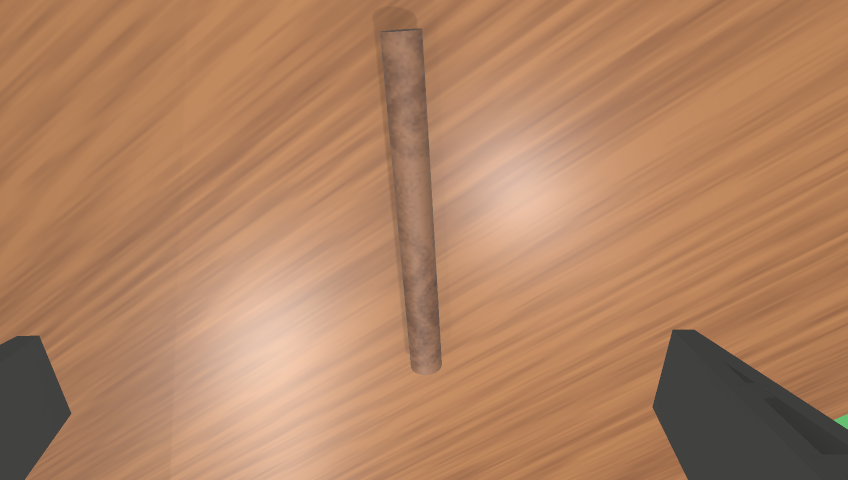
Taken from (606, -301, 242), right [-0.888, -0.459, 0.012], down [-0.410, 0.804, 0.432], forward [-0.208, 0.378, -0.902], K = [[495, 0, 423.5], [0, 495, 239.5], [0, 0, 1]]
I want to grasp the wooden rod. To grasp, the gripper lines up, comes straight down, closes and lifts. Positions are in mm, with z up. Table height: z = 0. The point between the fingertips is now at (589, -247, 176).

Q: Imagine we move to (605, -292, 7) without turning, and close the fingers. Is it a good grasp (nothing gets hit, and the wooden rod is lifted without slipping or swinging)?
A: Yes

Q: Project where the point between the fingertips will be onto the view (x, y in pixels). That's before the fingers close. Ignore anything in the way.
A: (410, 24)

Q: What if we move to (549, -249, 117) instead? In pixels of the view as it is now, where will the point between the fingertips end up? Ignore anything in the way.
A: (511, 278)

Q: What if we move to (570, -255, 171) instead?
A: (481, 356)
